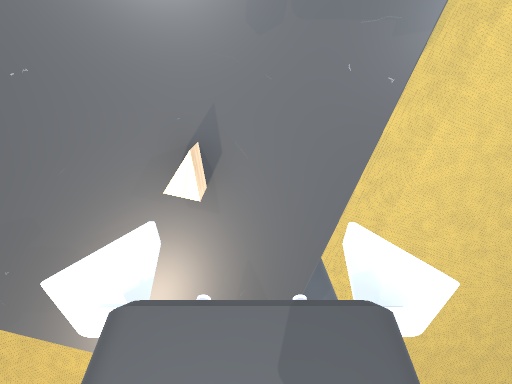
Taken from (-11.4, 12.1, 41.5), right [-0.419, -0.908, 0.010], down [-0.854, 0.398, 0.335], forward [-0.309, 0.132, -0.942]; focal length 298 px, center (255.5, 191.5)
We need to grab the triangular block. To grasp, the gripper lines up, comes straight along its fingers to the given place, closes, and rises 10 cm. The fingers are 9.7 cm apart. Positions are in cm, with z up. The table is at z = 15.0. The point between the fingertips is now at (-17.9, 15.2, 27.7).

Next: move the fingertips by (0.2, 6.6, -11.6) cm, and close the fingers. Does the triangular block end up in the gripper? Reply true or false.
false
